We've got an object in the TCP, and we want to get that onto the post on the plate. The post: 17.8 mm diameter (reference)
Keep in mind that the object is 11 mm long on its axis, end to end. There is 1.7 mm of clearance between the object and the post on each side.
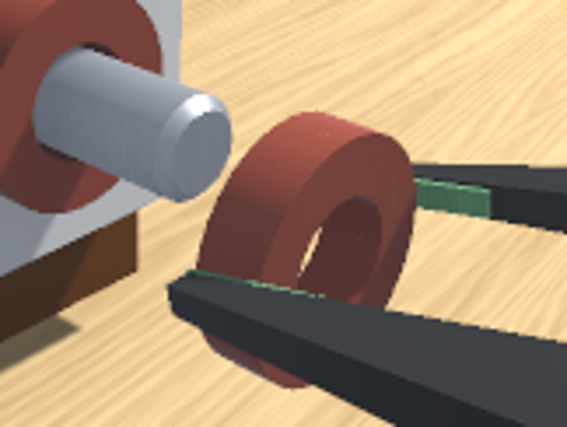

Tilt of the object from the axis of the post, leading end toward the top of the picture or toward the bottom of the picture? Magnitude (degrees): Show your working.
Leading end at (280, 237)
10 mm back along its center line: (334, 261)
If it were straight, that would be at (333, 261)
The difference has a component of 0.7 px toward the top of the picture
At about 6.82 px/mm, that's 0.7 / 6.82 = 0.1 mm
Its back end leans asin(0.1 / 10) = 1° that way, so its leading end points toward the bottom of the picture
Answer: down, 1°
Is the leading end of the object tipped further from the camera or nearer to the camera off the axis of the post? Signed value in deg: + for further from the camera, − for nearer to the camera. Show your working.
Leading end at (280, 237)
10 mm back along its center line: (334, 261)
If it were straight, that would be at (333, 261)
The difference has a component of 0.6 px further from the camera
At about 3.39 px/mm, that's 0.6 / 3.39 = 0.2 mm
Its back end leans asin(0.2 / 10) = 1° that way, so its leading end points nearer to the camera
Answer: -1
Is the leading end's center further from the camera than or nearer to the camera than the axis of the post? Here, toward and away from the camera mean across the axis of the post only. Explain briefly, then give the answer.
Leading end at (280, 237), post at (202, 152)
Gap along the axis ≈ 16.5 mm
Pushed straight on, it lands at (200, 201)
Its miss has a component of 17.0 px further from the camera
Scale that way ≈ 3.82 px/mm
Offset = 17.0 / 3.82 = 4.5 mm
Answer: further
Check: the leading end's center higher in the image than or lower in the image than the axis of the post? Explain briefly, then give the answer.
Leading end at (280, 237), post at (202, 152)
Gap along the axis ≈ 16.5 mm
Pushed straight on, it lands at (200, 201)
Its miss has a component of 46.0 px toward the bottom of the picture
Scale that way ≈ 6.38 px/mm
Offset = 46.0 / 6.38 = 7.2 mm
Answer: lower
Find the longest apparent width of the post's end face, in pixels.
88 px
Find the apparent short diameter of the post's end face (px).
53 px
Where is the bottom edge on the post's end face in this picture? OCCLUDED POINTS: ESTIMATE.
(185, 193)
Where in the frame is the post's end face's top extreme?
(220, 112)
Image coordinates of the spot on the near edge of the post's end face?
(178, 141)
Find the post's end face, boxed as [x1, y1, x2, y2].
[172, 110, 232, 194]
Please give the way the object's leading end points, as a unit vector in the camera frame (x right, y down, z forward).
[-0.74, -0.35, 0.57]
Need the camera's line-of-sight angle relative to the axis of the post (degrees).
53°
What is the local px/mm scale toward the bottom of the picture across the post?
6.4
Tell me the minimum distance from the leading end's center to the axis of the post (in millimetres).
8.5 mm
